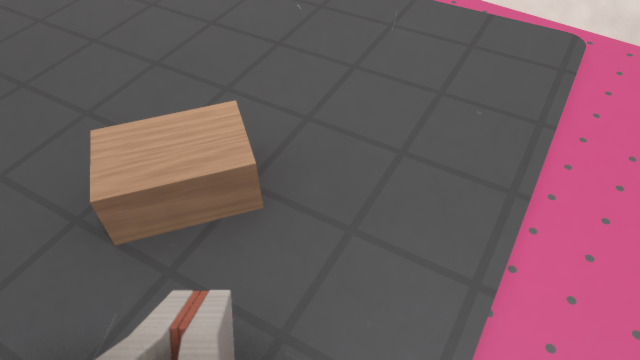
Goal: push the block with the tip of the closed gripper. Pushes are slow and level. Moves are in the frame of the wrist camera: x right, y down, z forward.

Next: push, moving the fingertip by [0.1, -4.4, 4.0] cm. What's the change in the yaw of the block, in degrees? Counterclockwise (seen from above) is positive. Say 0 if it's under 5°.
30

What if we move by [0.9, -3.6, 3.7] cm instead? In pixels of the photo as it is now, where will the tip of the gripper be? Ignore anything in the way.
[253, 195]

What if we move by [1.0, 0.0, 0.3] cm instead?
[242, 324]
